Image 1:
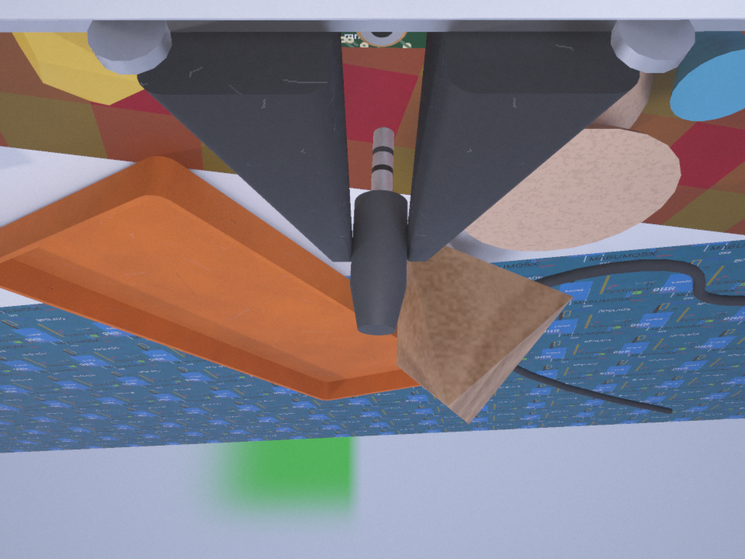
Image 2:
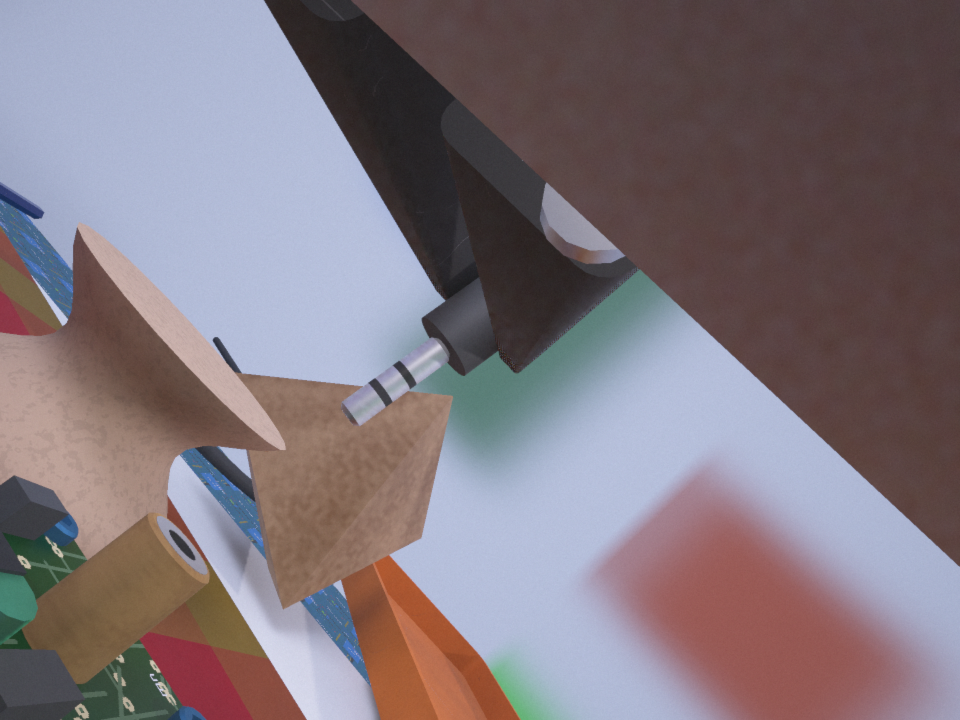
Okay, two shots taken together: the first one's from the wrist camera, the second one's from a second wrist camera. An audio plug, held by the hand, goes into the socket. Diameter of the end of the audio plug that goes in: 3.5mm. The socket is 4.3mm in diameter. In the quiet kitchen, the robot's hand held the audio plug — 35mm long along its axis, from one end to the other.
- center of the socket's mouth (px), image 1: (382, 28)
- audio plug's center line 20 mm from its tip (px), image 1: (379, 237)
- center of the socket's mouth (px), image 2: (182, 545)
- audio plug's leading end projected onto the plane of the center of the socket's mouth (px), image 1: (382, 31)
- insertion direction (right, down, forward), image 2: [-0.75, 0.61, -0.25]
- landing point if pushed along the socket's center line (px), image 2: (184, 545)
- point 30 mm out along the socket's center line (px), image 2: (400, 372)
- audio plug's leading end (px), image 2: (346, 416)
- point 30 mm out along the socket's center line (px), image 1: (384, 169)
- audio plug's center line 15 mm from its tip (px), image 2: (449, 342)

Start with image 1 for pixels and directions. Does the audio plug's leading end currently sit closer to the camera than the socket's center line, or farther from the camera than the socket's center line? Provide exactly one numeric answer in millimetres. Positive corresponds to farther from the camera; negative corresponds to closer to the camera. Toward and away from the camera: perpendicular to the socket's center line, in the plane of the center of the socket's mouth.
1

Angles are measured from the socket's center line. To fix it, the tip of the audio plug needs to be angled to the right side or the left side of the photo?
It needs to be angled to the left side.

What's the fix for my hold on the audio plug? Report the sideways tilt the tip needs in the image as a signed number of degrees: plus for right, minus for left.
-2.7°
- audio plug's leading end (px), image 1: (383, 131)

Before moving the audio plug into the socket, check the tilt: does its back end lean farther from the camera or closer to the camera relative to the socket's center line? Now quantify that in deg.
0.2 degrees closer

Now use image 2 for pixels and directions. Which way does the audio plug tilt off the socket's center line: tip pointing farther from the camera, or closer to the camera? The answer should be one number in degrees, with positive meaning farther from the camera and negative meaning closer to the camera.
1.0

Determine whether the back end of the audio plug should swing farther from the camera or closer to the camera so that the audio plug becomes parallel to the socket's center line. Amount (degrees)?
1.0 degrees farther

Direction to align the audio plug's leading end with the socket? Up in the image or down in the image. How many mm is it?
0 mm

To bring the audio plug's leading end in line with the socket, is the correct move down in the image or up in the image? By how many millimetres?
0 mm
